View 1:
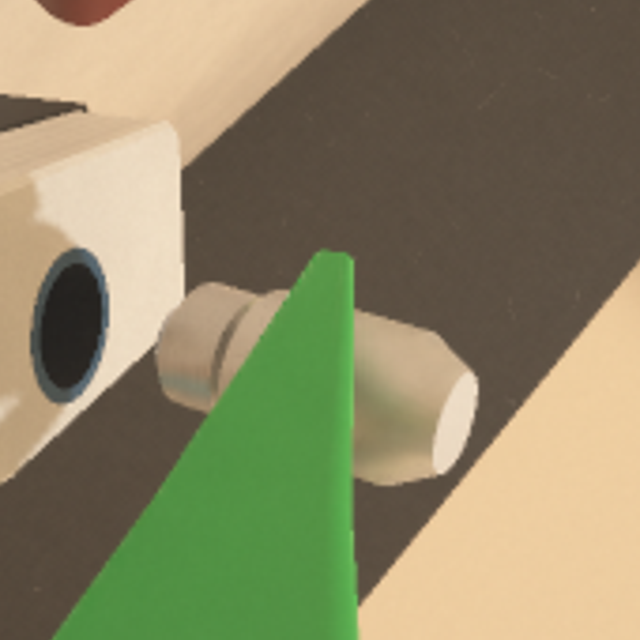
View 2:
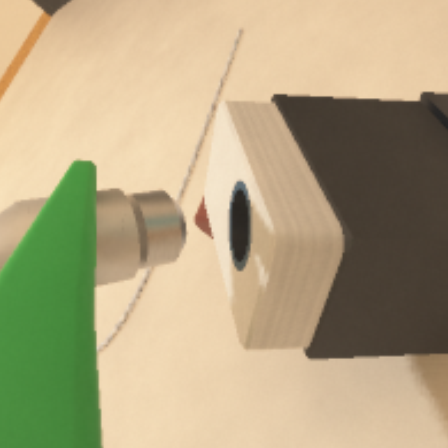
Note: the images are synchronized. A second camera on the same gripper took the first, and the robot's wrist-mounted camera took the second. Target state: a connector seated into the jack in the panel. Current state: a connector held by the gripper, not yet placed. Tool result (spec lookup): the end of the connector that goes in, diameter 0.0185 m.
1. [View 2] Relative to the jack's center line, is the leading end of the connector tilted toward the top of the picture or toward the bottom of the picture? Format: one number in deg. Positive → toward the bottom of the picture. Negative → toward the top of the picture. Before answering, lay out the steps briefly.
Leading end at (175, 224)
30 mm back along its center line: (55, 245)
If it were straight, that would be at (51, 224)
The difference has a component of 19.9 px toward the bottom of the picture
At about 4.28 px/mm, that's 19.9 / 4.28 = 4.6 mm
Its rear end leans asin(4.6 / 30) = 9° that way, so its leading end points toward the top of the picture
Answer: -9
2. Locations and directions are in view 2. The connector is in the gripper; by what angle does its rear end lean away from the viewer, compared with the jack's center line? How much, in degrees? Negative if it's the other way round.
-16
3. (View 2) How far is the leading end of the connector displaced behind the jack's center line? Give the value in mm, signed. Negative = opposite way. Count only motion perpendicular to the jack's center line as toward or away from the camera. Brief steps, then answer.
View 2: leading end at (175, 224), jack at (239, 225)
View 1: leading end at (185, 338), jack at (73, 326)
Let g be the gap along the axis, d the offset away from view 2's camera, and s the offset downward in view 2
s ≈ -0.1 mm
In view 2 it looks 16.0 mm out along the axis: 0.97 g + 0.26 d = 16.0
In view 1 it looks 0.1 mm across the axis (down is positive): -0.89 d - 0.45 s = 0.1
Solving: g = 16.5 mm, d = -0.1 mm
Answer: -0.1
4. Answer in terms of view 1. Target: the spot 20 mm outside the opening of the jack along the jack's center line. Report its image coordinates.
(208, 340)
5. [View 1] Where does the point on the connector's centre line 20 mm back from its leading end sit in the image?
(302, 375)
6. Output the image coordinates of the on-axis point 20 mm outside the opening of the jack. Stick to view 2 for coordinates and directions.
(161, 225)
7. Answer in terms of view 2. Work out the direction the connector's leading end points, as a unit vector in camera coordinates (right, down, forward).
[0.88, -0.14, 0.45]
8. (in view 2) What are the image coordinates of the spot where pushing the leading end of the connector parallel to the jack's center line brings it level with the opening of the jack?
(239, 225)
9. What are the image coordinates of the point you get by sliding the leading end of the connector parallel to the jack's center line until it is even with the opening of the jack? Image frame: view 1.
(73, 326)
